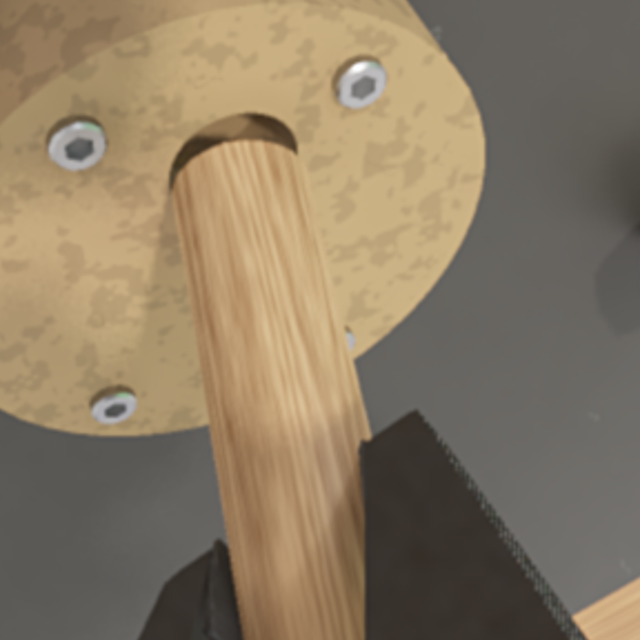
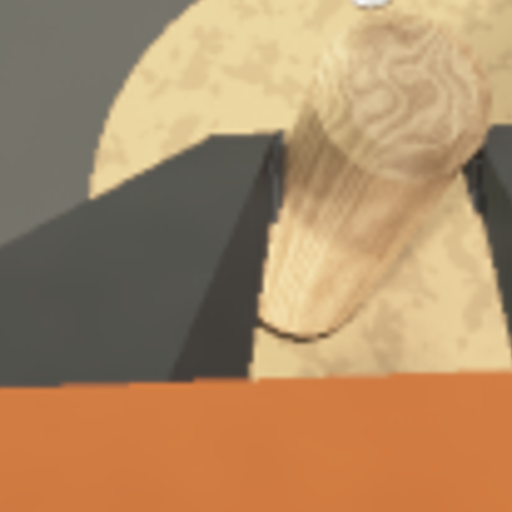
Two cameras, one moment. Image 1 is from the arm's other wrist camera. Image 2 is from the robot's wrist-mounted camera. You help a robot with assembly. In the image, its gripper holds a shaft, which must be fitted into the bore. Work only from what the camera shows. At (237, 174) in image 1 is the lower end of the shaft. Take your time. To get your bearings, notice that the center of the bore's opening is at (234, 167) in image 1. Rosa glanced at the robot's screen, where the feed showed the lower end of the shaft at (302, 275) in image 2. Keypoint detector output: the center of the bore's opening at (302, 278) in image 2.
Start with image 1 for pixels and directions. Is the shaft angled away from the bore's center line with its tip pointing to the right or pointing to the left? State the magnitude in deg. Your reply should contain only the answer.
12 degrees right
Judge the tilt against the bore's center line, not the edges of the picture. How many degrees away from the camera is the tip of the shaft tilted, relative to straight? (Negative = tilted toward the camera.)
-2°
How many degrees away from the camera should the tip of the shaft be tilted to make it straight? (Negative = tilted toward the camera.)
2°
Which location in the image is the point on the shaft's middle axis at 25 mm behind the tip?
(273, 352)
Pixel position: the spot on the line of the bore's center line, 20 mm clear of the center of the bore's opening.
(294, 287)
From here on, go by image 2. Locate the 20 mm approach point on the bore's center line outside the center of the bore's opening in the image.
(292, 229)
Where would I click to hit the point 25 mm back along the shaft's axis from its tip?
(336, 215)
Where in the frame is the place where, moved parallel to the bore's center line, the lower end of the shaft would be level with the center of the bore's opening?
(302, 278)
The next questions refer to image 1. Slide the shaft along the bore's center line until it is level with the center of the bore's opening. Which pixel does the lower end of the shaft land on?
(234, 167)
